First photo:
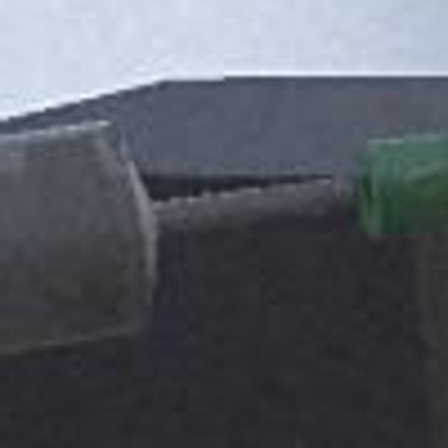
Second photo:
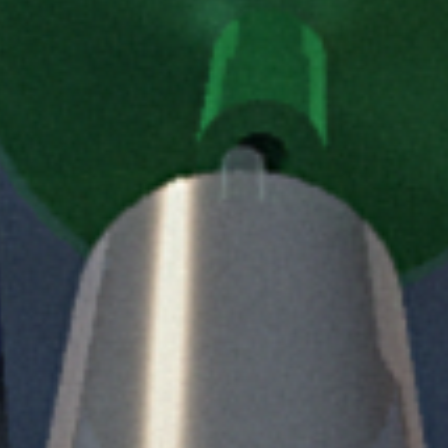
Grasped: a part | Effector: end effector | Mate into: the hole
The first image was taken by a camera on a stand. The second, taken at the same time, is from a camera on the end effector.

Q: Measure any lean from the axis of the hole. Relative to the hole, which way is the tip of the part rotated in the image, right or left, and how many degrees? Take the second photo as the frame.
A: Left, 2 degrees
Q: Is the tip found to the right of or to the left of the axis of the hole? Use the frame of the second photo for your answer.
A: Left
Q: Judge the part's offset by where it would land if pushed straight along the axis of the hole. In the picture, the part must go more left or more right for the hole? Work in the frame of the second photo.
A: More right
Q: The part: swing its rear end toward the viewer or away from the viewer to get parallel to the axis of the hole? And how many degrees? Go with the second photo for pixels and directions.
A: Toward, 1°
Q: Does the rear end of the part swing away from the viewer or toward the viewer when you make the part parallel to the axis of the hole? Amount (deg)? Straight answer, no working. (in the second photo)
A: Toward, 1°
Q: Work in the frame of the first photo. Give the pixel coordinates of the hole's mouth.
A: (368, 192)
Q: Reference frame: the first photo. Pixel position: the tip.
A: (350, 191)
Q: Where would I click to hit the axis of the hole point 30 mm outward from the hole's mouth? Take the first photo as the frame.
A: (80, 227)
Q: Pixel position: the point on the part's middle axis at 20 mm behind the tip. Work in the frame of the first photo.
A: (162, 220)
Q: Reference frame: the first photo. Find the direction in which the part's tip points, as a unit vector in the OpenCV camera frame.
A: [0.92, -0.21, 0.32]
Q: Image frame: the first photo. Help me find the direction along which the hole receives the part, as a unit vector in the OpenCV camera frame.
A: [0.94, -0.17, 0.30]
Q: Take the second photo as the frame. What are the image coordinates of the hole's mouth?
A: (260, 158)
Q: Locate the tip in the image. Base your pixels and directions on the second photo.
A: (242, 164)
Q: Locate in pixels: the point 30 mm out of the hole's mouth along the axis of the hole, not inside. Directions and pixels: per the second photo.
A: (245, 344)
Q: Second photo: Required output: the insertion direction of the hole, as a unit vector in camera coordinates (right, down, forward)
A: [-0.03, -0.29, 0.96]
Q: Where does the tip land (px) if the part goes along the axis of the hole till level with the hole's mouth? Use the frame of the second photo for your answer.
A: (243, 156)
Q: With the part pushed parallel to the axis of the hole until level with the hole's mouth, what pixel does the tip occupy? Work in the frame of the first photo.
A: (365, 189)
